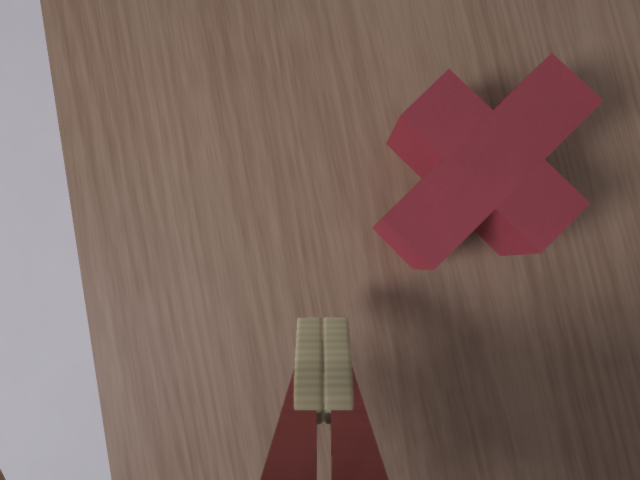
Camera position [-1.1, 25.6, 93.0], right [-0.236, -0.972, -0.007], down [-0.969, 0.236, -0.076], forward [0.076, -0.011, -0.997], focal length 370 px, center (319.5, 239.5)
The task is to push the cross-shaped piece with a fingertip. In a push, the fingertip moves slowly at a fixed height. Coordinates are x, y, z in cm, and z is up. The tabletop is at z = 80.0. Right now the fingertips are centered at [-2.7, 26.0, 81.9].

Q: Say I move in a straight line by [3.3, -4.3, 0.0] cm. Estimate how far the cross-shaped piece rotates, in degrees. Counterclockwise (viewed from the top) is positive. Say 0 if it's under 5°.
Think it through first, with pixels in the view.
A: The push goes from [322, 323] to [433, 181].
In the view, it goes mostly up.
The center of mass is at [476, 170]. Projected to the push's height, it's at [485, 164].
The push's line passes left of the center of mass.
Pushing up, left of the center of mass, turns it clockwise.
Answer: -7

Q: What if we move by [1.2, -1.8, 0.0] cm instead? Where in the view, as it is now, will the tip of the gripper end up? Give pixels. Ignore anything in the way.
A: [373, 269]
